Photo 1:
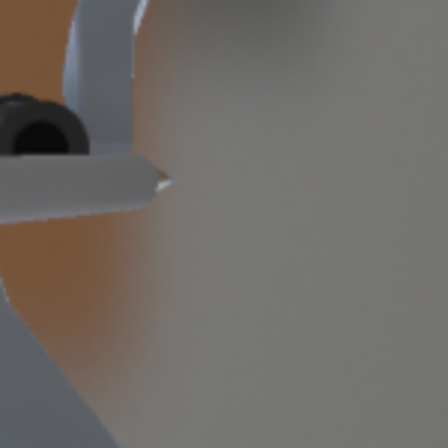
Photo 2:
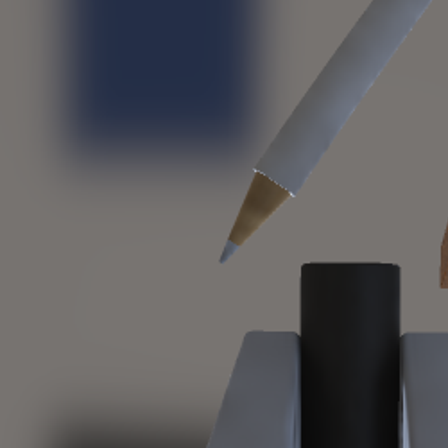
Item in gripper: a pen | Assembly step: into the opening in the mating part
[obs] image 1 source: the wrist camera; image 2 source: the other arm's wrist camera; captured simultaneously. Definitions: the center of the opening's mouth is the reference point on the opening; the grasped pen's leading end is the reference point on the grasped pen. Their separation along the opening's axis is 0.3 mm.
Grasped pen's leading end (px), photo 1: [172, 179]
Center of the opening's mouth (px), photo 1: [41, 149]
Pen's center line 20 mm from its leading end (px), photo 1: [114, 182]
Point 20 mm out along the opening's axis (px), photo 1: [57, 154]
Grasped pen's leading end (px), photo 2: [220, 263]
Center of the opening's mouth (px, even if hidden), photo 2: [350, 264]
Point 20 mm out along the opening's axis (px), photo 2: [352, 123]
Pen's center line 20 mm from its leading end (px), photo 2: [297, 148]
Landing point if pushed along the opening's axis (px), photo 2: [220, 265]
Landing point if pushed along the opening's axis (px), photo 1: [171, 179]
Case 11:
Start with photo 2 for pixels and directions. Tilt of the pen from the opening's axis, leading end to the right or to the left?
Left
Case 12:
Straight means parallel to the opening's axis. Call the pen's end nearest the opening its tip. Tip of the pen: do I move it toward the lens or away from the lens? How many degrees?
Toward the lens, 3.8°
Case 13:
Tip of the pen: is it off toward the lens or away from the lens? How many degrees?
Away from the lens, 3.8°
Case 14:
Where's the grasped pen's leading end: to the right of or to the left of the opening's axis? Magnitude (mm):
Left, 18.4 mm
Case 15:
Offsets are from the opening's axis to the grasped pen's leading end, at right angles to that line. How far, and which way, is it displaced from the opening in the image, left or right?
18.4 mm left
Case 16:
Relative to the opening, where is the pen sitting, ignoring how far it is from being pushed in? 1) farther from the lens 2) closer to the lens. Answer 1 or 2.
1
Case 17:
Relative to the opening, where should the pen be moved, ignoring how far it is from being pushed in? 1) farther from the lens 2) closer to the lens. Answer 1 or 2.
2
